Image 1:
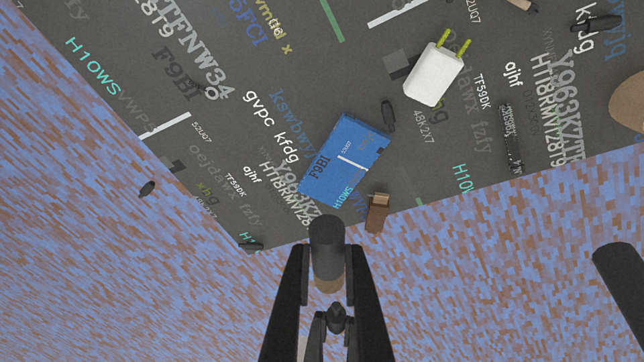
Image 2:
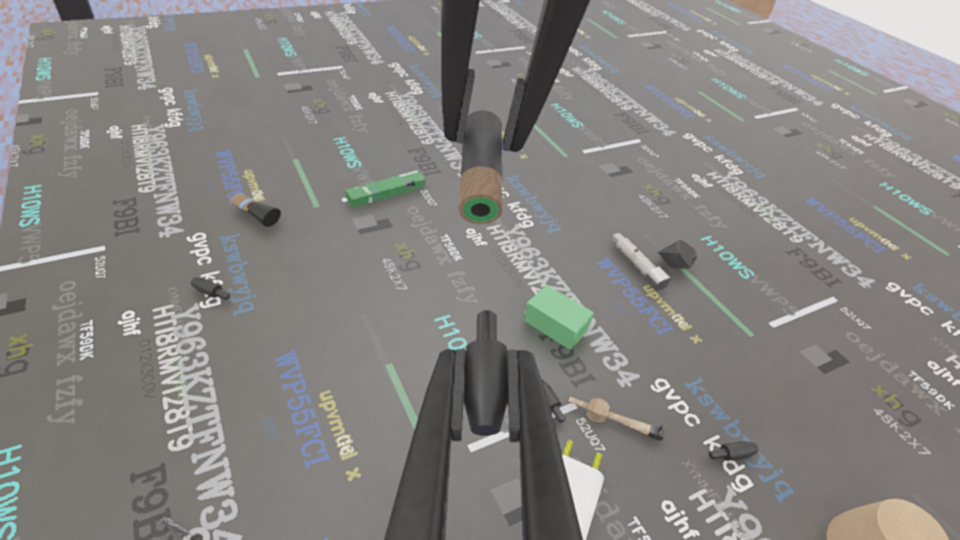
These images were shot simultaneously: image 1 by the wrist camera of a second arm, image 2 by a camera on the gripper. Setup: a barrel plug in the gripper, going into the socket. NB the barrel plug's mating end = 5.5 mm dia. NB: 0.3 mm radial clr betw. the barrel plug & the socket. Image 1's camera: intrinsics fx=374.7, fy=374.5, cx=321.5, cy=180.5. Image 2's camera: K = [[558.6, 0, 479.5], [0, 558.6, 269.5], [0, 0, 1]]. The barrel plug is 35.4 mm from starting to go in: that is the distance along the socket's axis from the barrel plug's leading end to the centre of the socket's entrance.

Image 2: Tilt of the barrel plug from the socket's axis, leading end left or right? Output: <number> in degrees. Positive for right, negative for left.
0

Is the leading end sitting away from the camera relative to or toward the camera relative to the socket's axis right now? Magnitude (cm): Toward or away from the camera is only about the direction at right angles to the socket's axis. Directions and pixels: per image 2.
away, 0.33 cm

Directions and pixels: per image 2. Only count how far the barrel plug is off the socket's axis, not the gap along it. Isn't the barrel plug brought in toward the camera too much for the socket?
No
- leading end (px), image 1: x=336, y=305
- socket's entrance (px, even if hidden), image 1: x=329, y=279
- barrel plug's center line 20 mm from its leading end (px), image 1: x=336, y=320
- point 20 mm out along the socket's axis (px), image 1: x=329, y=298
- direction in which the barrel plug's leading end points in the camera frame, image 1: [-0.04, -0.66, -0.75]
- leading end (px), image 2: x=486, y=313
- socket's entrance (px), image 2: x=480, y=209
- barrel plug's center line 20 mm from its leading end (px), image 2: x=486, y=380
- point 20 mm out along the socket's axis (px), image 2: x=479, y=261
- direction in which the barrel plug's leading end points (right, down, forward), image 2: [0.02, -0.80, 0.60]
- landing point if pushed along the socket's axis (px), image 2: x=488, y=217
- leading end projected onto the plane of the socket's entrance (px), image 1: x=335, y=273
